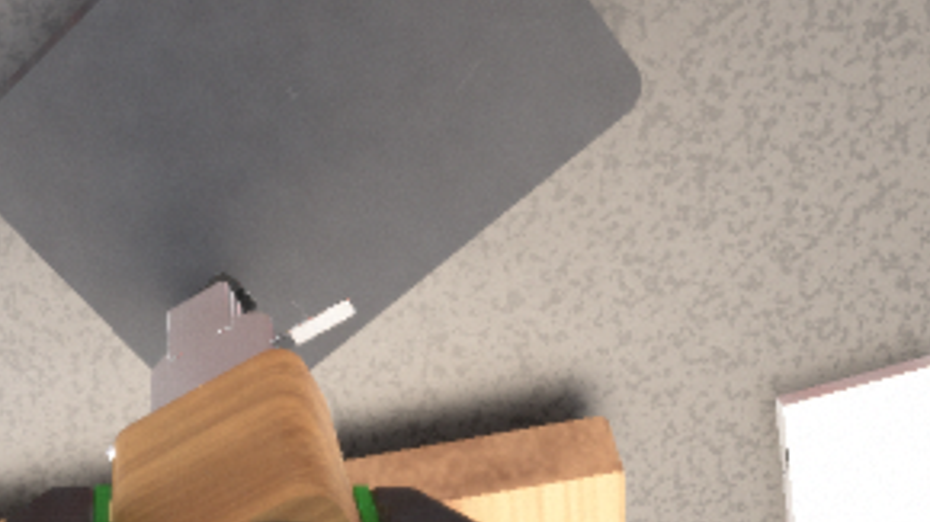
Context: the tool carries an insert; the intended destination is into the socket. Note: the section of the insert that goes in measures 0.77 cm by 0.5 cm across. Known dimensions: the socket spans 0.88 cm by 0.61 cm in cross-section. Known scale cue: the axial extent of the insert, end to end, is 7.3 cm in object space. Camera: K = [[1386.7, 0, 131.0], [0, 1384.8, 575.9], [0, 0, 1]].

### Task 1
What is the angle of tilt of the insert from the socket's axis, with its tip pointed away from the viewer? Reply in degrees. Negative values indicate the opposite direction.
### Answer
-1
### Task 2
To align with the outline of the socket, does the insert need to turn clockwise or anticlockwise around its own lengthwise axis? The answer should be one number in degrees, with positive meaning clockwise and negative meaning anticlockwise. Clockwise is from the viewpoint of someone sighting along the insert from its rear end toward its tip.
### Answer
-12
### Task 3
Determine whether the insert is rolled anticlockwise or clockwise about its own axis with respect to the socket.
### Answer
clockwise
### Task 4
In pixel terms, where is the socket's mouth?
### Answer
(212, 313)
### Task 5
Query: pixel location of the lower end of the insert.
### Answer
(205, 313)
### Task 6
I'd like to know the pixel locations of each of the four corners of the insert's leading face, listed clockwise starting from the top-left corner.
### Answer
(164, 312), (224, 277), (246, 314), (186, 347)
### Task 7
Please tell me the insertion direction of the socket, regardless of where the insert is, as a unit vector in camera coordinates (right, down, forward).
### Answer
[0.02, -0.51, 0.86]
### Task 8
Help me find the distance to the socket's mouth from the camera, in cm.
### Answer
16.2 cm
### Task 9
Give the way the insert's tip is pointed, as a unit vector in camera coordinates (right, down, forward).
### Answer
[0.00, -0.53, 0.85]
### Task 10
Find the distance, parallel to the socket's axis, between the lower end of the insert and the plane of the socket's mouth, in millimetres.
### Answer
3 mm
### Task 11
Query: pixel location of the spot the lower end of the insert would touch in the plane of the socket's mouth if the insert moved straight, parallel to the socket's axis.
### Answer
(204, 304)
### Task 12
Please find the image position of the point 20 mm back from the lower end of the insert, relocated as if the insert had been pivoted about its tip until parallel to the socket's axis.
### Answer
(211, 383)
